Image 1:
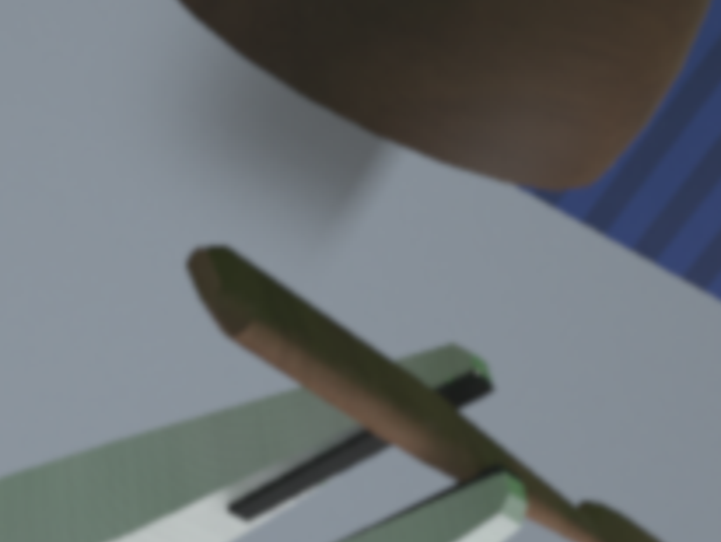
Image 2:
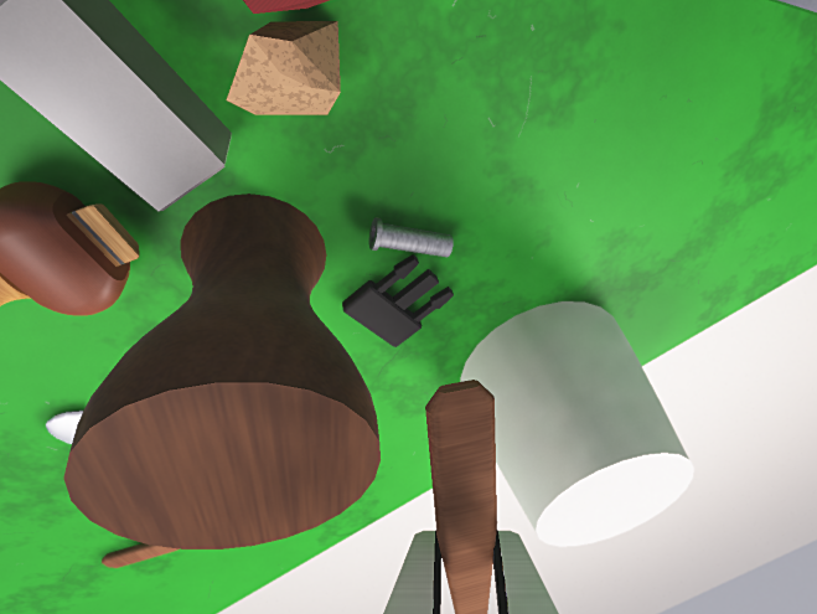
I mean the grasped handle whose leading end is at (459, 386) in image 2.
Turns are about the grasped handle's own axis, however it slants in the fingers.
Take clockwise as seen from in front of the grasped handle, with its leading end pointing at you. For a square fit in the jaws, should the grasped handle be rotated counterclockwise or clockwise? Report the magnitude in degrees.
Clockwise, 14.7°

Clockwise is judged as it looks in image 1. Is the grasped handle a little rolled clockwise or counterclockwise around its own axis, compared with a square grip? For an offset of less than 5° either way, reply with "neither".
Counterclockwise

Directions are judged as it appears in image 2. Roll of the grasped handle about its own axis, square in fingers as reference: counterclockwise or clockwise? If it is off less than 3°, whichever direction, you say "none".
Counterclockwise

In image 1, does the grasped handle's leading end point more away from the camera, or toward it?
Toward

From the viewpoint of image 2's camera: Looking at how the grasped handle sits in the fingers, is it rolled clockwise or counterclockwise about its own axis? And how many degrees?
Counterclockwise, 14.7°
